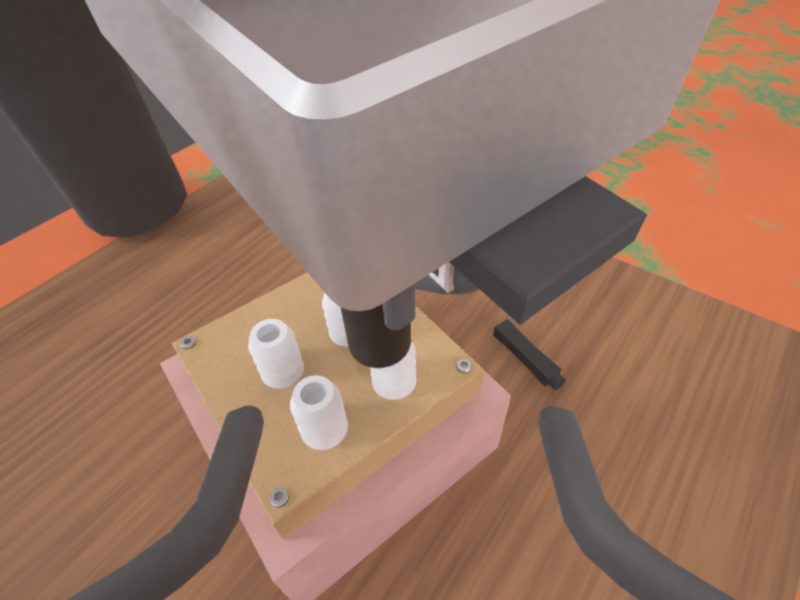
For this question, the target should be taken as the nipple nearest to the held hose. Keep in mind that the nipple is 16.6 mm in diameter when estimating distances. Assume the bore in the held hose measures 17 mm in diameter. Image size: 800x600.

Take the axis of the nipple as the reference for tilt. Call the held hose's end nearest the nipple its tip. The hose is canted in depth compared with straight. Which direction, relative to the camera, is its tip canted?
Away from the camera

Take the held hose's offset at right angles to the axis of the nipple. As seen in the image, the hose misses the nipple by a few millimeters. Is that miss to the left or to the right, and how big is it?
To the left, 3.7 mm

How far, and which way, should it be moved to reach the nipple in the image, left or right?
3.7 mm right

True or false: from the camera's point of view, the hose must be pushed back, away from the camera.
True

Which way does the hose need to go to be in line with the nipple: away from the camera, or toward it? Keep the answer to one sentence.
It needs to go away from the camera.
